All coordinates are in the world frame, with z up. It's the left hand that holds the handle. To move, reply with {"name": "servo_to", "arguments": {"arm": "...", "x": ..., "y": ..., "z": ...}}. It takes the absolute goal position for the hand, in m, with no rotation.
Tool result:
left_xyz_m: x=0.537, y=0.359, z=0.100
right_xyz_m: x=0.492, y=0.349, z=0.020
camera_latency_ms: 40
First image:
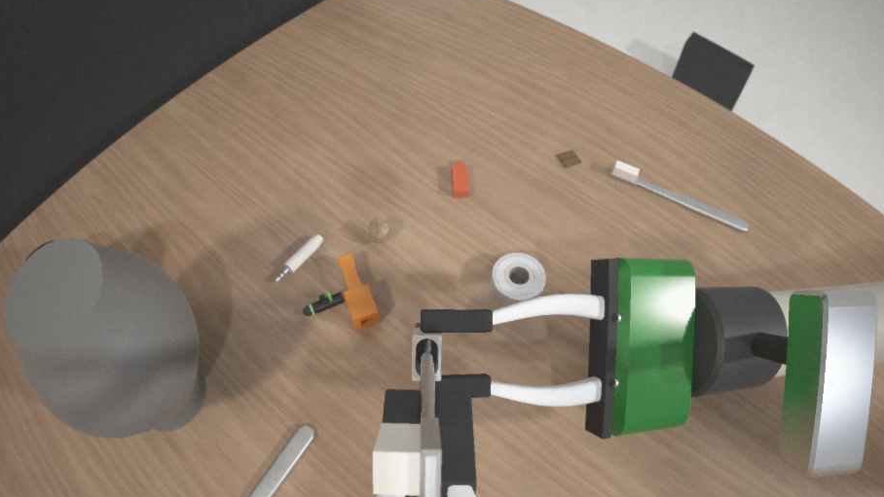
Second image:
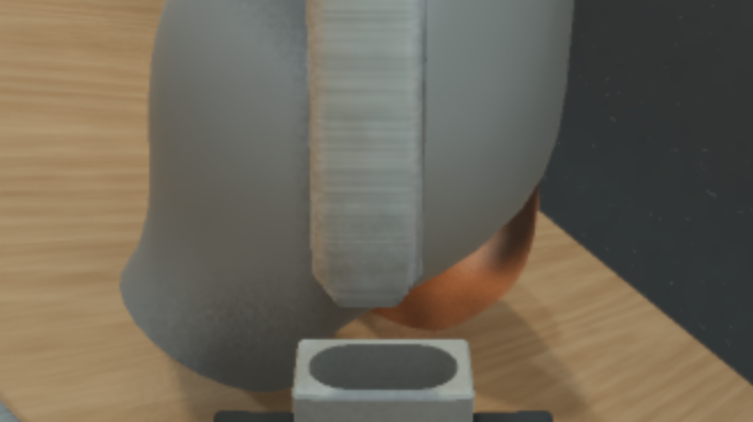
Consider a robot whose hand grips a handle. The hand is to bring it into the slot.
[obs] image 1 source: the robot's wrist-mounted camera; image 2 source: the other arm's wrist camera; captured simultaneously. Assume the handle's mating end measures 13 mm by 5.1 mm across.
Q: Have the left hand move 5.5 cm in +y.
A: {"name": "servo_to", "arguments": {"arm": "left", "x": 0.537, "y": 0.414, "z": 0.100}}

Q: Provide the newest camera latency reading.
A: 40 ms
